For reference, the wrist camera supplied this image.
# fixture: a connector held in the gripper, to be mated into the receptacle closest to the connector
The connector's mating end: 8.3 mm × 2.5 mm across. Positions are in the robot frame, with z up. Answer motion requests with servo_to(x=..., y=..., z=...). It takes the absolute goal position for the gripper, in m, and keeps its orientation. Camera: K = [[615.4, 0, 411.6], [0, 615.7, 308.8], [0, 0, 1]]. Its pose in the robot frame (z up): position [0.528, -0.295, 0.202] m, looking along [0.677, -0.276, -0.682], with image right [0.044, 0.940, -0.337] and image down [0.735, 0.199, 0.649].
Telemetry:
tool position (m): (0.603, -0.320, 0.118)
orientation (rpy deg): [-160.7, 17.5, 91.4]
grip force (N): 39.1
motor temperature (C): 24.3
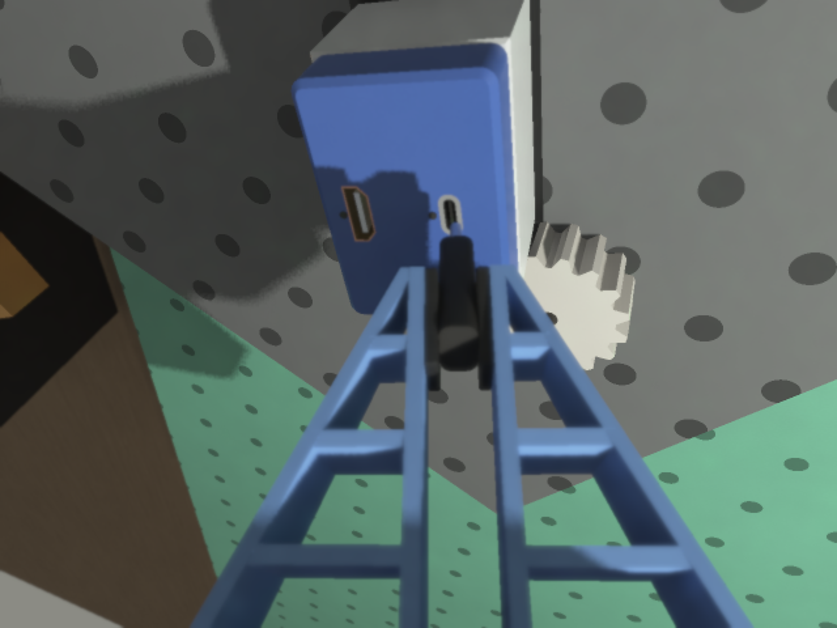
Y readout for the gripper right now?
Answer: -0.320 m

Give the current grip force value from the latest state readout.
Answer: 39.1 N

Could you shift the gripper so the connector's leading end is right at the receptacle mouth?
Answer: servo_to(x=0.606, y=-0.325, z=0.106)

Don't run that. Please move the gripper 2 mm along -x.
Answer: servo_to(x=0.601, y=-0.320, z=0.118)
